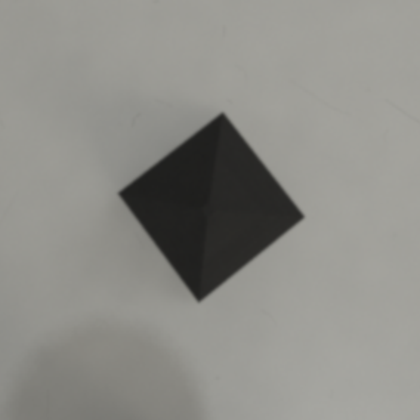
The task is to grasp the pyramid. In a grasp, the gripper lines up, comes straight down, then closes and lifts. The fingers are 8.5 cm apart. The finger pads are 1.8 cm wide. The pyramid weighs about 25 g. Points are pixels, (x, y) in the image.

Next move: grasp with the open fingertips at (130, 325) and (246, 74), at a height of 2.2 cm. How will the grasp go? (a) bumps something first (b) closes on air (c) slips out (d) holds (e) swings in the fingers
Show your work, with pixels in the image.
Way in: clear.
The fingers overlap it by 1.2 cm from their tips.
They meet a corner or a slope.
That's too steep for friction to hold.
Answer: c
